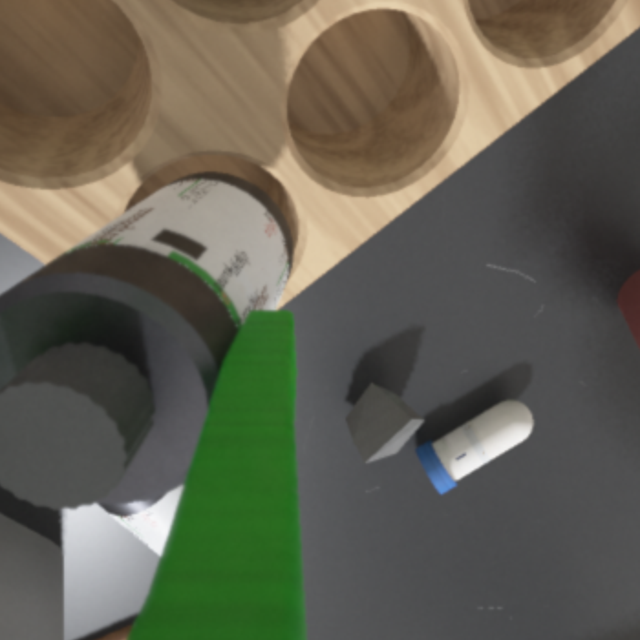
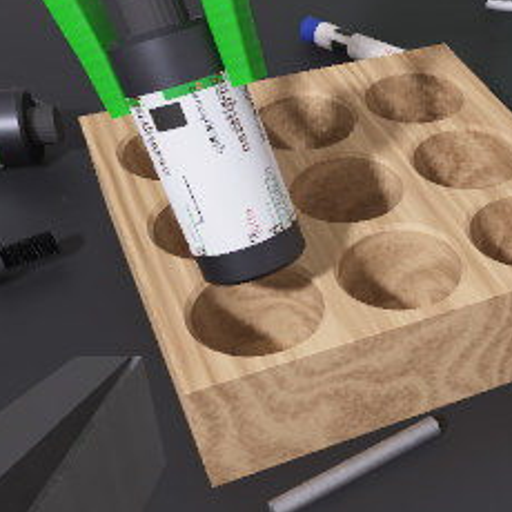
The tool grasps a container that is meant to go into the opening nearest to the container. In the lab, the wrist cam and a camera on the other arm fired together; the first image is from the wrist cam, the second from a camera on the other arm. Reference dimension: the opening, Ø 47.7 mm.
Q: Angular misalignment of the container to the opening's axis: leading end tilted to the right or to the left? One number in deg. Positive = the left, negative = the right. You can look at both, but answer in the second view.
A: -11
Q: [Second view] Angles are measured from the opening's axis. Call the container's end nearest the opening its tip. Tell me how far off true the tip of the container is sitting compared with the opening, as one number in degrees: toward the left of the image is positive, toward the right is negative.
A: -11°
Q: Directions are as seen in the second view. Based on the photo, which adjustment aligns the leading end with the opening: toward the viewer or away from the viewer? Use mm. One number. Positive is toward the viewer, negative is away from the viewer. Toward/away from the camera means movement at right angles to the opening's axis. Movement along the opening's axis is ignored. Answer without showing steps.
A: 6
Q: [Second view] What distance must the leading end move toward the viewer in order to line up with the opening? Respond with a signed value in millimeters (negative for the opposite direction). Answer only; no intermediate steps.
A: 6
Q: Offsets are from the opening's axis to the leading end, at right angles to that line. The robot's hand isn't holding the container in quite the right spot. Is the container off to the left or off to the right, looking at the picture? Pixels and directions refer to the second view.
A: It's off to the right.
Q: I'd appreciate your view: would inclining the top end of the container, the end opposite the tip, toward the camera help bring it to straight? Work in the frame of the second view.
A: Yes
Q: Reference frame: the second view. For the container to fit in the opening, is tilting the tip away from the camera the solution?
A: Yes
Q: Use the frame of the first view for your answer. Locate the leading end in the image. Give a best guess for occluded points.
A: (219, 246)
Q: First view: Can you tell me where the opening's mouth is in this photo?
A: (214, 240)
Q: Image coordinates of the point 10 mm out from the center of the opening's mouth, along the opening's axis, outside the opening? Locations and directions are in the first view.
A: (220, 260)
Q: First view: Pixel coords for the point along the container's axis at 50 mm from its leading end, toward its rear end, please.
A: (158, 319)
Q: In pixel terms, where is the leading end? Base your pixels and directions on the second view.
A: (257, 265)
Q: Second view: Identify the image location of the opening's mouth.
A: (257, 305)
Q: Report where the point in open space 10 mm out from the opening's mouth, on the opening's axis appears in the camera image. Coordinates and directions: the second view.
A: (253, 284)
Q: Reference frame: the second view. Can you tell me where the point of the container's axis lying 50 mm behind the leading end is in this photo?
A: (202, 127)
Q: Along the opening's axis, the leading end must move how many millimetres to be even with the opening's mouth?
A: 13 mm
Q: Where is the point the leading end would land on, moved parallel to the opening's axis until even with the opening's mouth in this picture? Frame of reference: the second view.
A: (262, 293)
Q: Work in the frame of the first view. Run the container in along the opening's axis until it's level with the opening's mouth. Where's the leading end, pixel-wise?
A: (211, 219)
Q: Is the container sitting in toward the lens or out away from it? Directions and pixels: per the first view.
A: in
